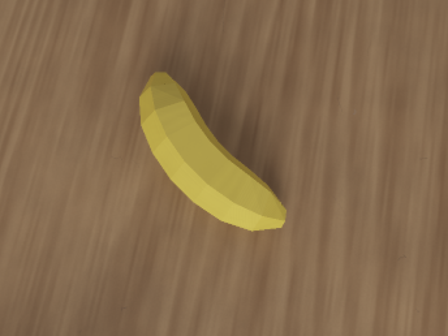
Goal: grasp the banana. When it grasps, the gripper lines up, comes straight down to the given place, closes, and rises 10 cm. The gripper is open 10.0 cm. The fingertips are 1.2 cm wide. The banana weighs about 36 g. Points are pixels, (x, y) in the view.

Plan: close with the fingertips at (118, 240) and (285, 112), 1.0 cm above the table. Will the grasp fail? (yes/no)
no
